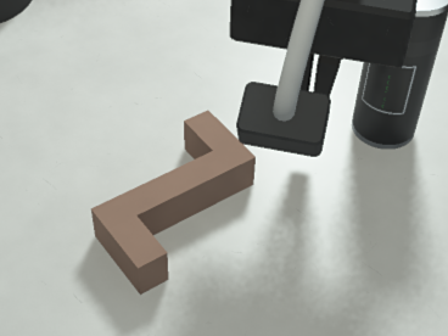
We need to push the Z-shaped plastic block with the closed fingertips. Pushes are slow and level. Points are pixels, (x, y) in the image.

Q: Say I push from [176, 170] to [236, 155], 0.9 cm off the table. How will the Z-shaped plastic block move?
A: It slides, and turns clockwise by about 20° (seen from above).

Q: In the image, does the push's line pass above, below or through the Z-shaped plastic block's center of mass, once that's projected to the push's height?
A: Above it

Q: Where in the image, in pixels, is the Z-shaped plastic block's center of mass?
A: [176, 196]

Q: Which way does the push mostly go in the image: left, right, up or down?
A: right
